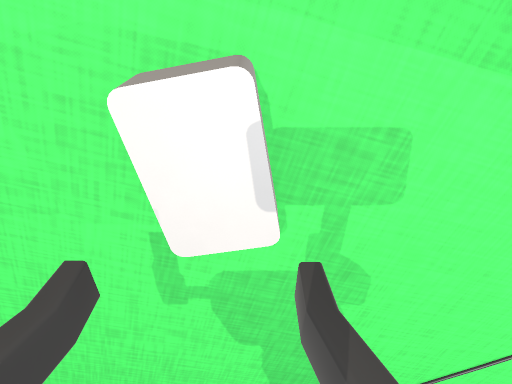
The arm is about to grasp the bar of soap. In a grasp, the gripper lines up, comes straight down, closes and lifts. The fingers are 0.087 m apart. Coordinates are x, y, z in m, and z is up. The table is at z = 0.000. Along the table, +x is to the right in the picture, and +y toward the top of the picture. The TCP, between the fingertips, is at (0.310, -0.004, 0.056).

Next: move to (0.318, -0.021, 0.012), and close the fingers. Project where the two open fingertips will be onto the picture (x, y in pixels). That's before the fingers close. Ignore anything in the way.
(149, 239) and (298, 240)

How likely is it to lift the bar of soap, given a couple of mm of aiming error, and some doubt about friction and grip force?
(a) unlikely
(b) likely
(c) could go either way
a

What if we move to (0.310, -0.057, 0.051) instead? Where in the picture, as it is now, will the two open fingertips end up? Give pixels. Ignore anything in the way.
(127, 339) and (288, 339)

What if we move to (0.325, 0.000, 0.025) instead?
(147, 226) and (317, 227)

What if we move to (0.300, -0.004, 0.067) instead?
(55, 301) and (273, 302)

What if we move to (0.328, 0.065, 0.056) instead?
(84, 124) and (368, 128)

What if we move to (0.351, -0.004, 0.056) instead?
(189, 279) and (390, 280)

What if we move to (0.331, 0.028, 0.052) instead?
(129, 212) and (355, 214)
